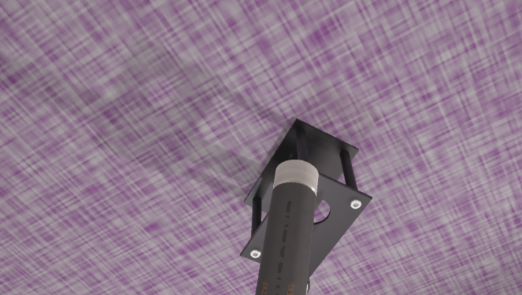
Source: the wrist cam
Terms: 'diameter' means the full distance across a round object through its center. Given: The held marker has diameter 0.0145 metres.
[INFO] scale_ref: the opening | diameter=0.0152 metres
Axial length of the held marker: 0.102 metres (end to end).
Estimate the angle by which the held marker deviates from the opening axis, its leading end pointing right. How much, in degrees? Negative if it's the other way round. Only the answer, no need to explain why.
10
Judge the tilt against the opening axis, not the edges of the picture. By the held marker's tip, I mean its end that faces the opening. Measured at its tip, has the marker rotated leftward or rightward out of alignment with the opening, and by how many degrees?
Rightward, 10°
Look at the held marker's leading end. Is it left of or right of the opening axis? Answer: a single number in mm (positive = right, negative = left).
-4.6
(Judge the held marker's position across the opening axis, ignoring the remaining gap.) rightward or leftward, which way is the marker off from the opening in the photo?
leftward
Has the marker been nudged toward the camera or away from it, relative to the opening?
Toward it
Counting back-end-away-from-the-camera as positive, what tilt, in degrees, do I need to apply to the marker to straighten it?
-18 degrees
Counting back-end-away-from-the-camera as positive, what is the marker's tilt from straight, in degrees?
18 degrees
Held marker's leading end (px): [297, 171]
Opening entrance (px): [313, 211]
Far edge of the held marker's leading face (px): [299, 182]
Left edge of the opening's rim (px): [296, 213]
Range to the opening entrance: 23.4 cm
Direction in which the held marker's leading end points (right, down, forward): [0.12, -0.79, 0.60]
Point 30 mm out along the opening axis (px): [318, 257]
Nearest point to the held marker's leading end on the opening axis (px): [320, 270]
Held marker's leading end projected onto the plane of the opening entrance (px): [293, 120]
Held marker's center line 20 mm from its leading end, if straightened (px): [300, 206]
